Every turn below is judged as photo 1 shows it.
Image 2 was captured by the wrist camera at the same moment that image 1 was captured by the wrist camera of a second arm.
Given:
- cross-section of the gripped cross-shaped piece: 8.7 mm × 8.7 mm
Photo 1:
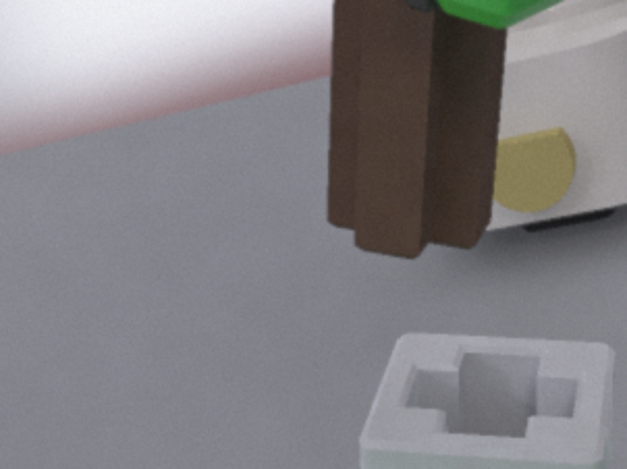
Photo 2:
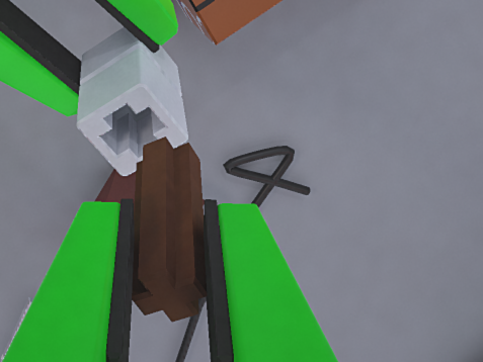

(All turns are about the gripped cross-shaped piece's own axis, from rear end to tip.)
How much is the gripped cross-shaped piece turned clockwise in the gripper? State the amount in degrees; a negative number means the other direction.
-27
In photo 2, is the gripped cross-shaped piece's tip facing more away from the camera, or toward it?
Away
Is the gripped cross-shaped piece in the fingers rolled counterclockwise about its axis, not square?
Yes
